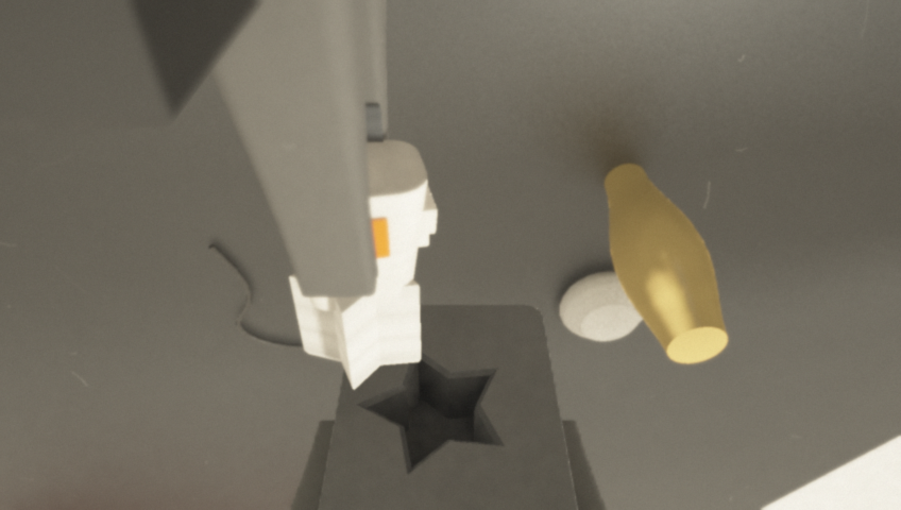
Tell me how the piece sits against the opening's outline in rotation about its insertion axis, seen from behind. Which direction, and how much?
Counterclockwise, 13 degrees
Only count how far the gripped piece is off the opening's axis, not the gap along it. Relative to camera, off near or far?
Far
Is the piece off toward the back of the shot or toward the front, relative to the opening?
Toward the back
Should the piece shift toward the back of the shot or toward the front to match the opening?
Toward the front
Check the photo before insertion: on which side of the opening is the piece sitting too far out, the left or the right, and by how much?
The left, 12.4 mm
